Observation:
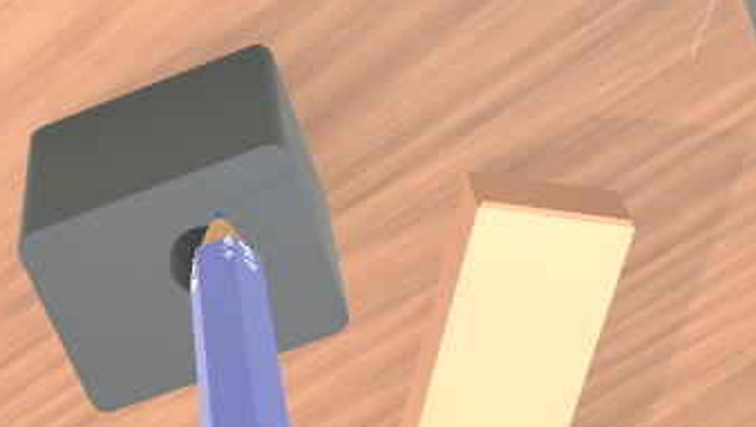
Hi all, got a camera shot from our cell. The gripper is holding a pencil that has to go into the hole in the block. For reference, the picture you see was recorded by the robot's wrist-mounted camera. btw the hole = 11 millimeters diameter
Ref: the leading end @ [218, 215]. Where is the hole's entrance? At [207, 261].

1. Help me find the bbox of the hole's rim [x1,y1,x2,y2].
[168, 225, 245, 295]
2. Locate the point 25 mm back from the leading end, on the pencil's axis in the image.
[227, 285]
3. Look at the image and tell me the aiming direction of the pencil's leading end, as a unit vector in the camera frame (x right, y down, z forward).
[-0.01, -0.54, 0.84]
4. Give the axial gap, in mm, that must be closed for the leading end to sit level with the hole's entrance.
1 mm
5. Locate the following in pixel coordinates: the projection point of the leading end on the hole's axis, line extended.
[207, 265]
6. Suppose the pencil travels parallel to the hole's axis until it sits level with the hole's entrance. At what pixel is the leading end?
[218, 211]
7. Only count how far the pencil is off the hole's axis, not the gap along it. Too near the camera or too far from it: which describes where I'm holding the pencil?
Too near the camera.
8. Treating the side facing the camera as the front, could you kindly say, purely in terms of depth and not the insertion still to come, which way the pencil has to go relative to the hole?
Toward the back
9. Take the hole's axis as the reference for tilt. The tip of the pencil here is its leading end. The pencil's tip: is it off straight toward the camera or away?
Away, by 5°.
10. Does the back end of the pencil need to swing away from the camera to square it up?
Yes
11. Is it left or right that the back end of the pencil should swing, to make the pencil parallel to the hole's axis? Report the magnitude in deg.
left, 1°
